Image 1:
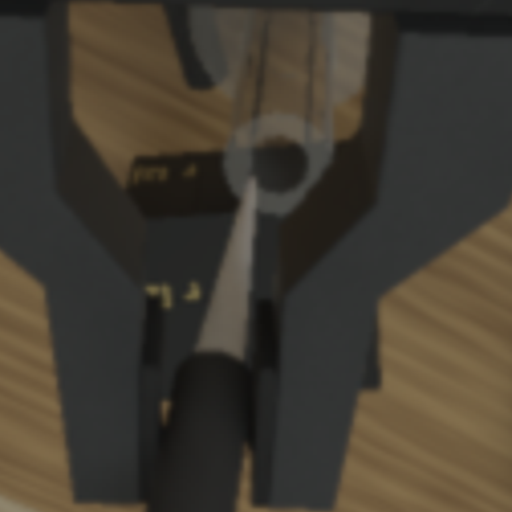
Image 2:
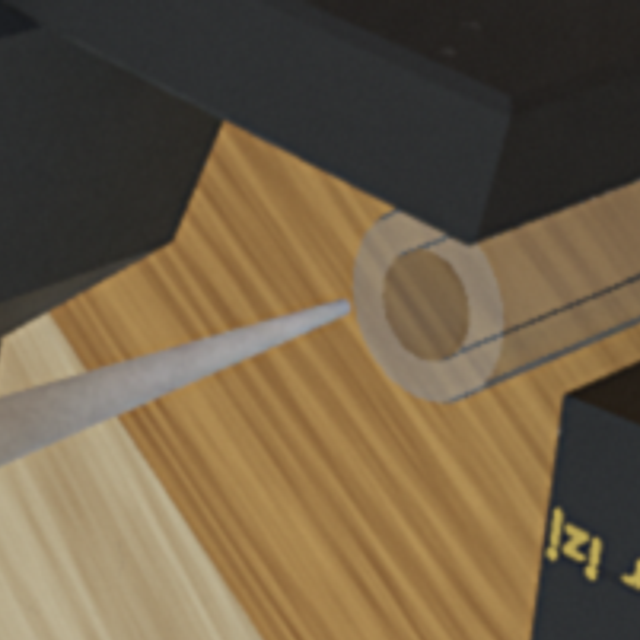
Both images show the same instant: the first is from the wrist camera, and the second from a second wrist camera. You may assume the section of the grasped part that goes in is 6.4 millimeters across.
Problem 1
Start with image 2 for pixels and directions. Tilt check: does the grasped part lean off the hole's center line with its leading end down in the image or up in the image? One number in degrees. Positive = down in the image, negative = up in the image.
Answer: +1
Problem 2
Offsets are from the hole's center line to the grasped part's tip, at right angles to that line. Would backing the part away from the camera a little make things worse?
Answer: Yes
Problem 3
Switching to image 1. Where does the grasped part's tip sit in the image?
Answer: (252, 181)
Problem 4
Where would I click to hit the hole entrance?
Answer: (278, 165)
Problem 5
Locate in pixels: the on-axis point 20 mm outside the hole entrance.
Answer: (271, 237)
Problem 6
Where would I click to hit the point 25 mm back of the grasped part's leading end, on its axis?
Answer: (234, 277)
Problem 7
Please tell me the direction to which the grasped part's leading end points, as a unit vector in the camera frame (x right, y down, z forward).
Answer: [0.11, -0.70, 0.70]
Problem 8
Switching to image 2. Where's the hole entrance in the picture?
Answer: (425, 305)
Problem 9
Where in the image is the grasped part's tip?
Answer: (344, 306)
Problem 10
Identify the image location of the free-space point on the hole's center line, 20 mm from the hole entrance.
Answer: (231, 383)
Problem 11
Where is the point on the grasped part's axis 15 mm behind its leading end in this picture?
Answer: (193, 361)
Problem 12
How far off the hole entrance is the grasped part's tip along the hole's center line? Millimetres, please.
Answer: 5 mm
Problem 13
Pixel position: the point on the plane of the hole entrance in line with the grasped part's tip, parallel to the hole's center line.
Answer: (393, 287)
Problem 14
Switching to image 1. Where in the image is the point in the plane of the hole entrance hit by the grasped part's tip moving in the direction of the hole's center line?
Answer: (254, 164)
